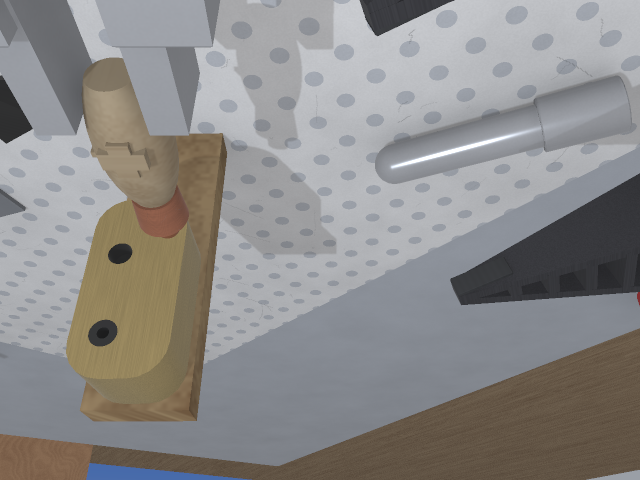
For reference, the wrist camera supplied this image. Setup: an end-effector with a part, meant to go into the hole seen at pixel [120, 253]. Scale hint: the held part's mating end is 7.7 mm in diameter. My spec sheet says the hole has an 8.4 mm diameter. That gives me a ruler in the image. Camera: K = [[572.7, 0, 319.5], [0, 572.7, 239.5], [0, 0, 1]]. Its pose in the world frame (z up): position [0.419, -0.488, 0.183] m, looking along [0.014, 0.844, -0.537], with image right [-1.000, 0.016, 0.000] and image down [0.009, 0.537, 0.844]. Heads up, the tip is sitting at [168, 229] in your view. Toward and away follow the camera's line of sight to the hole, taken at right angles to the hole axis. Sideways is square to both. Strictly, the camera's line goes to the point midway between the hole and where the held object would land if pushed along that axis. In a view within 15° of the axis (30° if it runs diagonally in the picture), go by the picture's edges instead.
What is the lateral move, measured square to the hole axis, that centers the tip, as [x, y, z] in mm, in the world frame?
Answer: [19.6, 0.0, 1.9]

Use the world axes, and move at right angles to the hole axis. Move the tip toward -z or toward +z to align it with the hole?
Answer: +z

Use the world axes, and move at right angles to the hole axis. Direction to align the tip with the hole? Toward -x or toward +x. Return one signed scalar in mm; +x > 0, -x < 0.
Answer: 19.6

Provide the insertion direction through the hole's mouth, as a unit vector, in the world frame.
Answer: [0.00, 1.00, 0.00]
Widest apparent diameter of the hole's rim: 25 px
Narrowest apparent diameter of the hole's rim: 19 px
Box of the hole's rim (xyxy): [108, 243, 132, 263]
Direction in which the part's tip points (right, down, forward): [0.00, 0.56, 0.83]
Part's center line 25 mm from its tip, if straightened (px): [148, 182]
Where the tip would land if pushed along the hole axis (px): [176, 248]
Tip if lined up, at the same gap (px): [108, 234]
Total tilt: 1.8°
